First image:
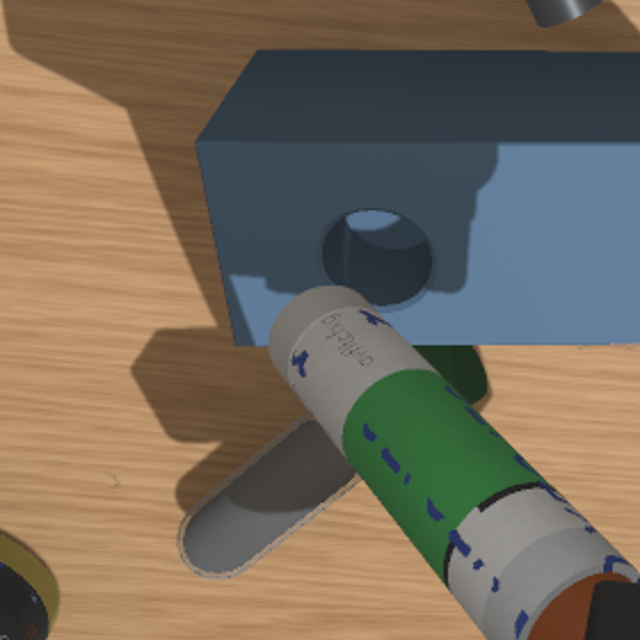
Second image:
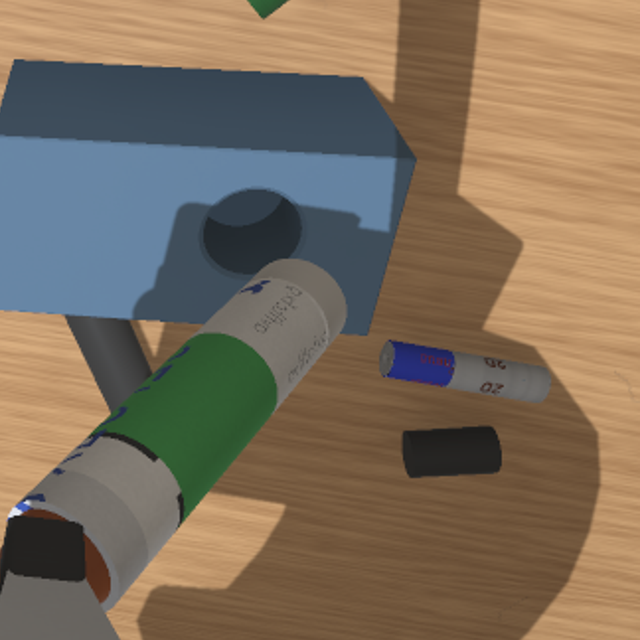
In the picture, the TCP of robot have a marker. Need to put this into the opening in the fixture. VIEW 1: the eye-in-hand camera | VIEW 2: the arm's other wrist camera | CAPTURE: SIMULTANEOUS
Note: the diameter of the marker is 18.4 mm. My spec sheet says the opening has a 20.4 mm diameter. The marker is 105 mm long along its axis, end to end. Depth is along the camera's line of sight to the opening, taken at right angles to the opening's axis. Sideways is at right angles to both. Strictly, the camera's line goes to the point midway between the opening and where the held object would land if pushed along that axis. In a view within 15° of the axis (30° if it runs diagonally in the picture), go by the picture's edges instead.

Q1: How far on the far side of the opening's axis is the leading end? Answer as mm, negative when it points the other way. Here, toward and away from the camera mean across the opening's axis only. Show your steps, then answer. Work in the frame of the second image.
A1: The second image: leading end at (300, 300), opening at (252, 235)
The first image: leading end at (320, 333), opening at (376, 262)
Let g be the gap along the axis, d the offset away from the second image's camera, and s the offset to the right in the second image
s ≈ 5.4 mm
In the second image it looks 14.2 mm out along the axis: 0.49 g + 0.87 d - 0.02 s = 14.2
In the first image it looks 13.8 mm out along the axis: 0.51 g - 0.65 d + 0.56 s = 13.8
Solving: g = 24.5 mm, d = 2.6 mm
Answer: 2.6
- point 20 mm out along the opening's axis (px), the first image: (361, 320)
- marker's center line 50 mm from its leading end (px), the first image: (464, 496)
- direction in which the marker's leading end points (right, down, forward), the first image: [-0.56, -0.44, 0.70]
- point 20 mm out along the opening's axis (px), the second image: (265, 284)
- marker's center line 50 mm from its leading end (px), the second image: (167, 443)
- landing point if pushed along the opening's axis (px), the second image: (281, 238)
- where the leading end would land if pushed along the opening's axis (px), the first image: (343, 260)
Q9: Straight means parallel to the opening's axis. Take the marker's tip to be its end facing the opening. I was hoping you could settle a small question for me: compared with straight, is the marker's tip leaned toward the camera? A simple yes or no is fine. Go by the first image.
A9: No
